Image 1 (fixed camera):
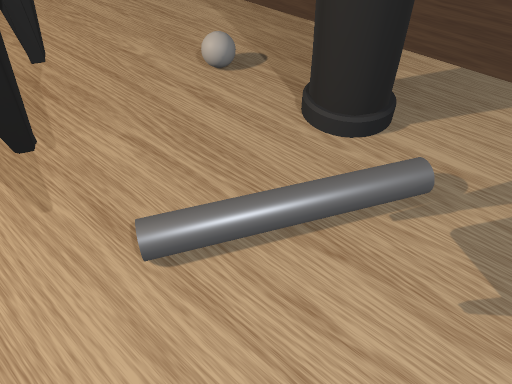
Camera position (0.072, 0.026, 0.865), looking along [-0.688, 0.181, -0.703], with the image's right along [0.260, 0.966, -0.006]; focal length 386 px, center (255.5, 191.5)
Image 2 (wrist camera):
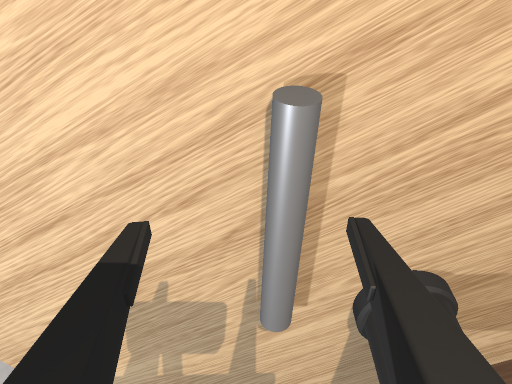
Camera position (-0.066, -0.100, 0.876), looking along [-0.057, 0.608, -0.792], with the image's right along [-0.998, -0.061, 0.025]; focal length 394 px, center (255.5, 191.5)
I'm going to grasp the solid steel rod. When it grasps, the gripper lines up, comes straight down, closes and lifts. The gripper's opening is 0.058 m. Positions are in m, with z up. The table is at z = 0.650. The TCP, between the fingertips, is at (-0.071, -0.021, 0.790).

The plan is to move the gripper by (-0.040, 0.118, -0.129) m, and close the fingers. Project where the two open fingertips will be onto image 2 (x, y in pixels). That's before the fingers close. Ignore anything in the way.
(253, 227) and (331, 226)

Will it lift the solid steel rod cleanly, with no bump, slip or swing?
Yes

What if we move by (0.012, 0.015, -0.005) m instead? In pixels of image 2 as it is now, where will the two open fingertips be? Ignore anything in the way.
(119, 250) and (298, 246)

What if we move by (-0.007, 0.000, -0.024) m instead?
(183, 180) and (351, 178)
